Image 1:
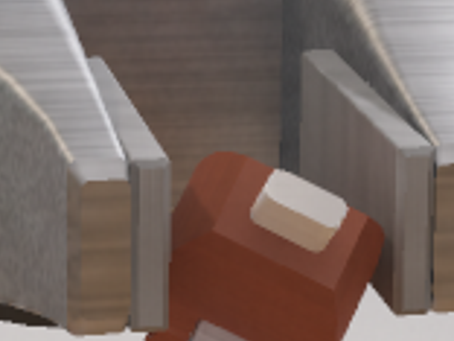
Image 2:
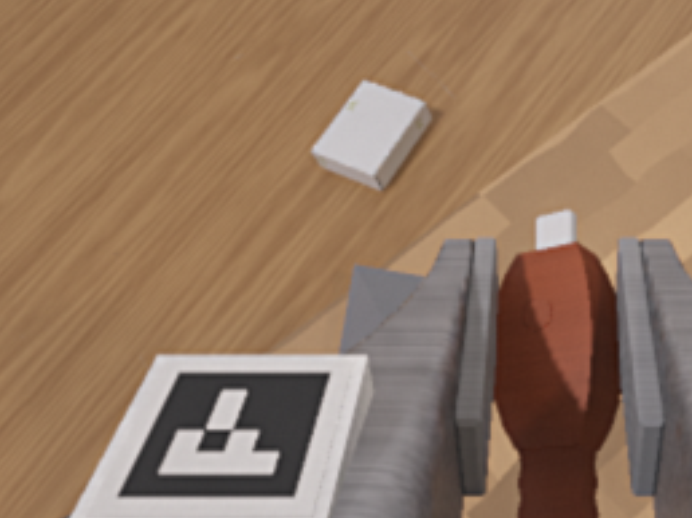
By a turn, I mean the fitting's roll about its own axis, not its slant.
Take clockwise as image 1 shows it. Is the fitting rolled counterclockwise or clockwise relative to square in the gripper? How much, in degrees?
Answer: clockwise, 30°

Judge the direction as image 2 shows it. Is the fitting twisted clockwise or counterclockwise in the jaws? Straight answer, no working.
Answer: counterclockwise

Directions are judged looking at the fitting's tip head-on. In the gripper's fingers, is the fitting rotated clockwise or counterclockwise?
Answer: clockwise

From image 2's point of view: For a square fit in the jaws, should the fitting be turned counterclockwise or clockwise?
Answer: clockwise
